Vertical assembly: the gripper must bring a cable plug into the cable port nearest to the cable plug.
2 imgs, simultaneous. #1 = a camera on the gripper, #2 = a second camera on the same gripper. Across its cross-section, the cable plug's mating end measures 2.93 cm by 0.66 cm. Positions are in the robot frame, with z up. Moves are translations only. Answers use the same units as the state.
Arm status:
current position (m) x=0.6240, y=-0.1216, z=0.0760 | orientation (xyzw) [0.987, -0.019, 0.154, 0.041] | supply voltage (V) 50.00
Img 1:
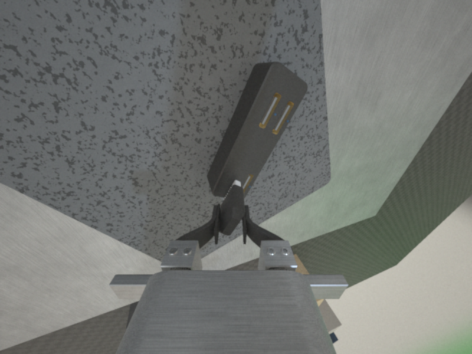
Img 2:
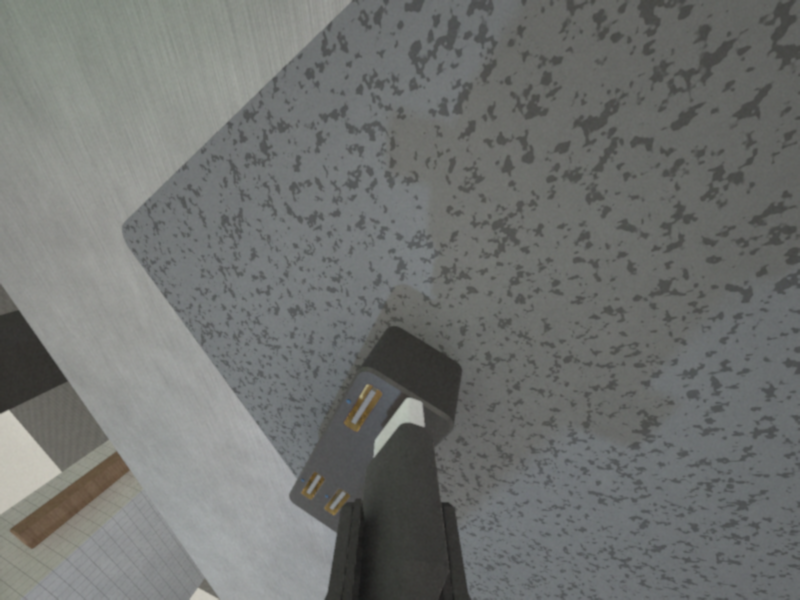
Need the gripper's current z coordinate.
0.0760
